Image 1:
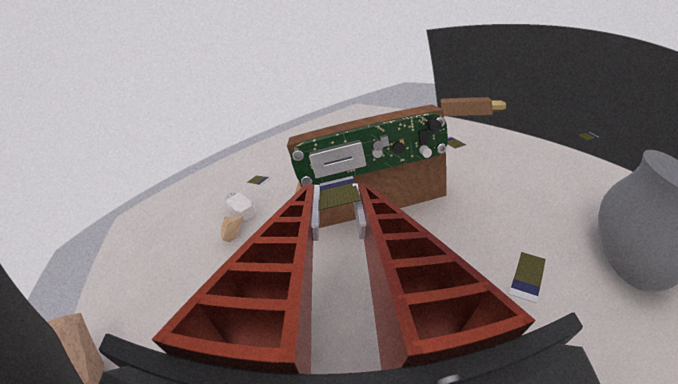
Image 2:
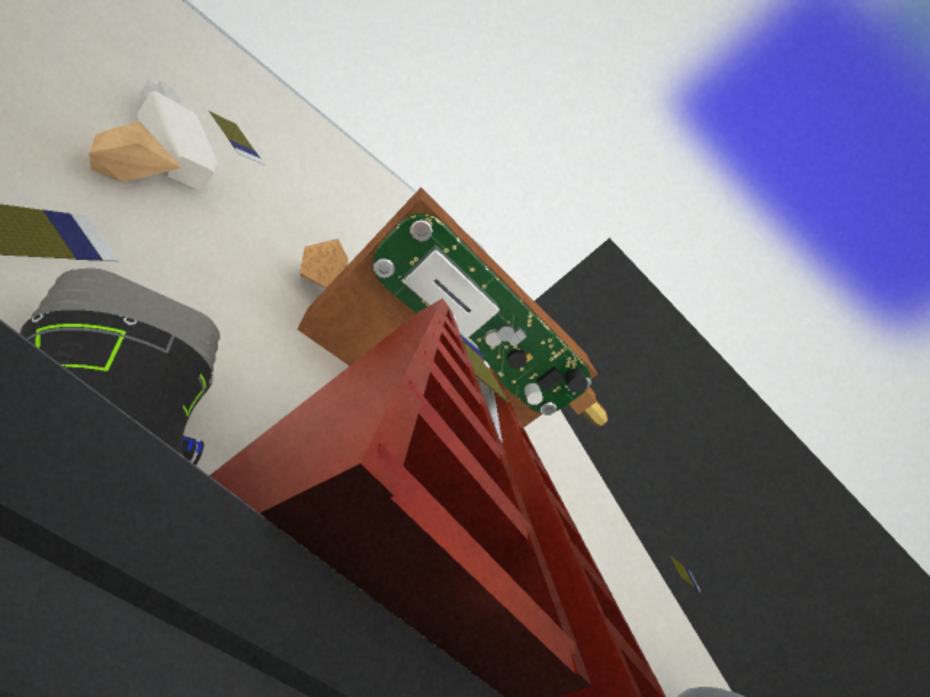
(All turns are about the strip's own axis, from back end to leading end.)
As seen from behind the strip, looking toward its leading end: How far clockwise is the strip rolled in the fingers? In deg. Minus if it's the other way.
-12
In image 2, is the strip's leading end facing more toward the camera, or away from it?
away
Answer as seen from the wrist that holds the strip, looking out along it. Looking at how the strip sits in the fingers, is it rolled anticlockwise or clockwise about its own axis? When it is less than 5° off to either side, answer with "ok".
anticlockwise
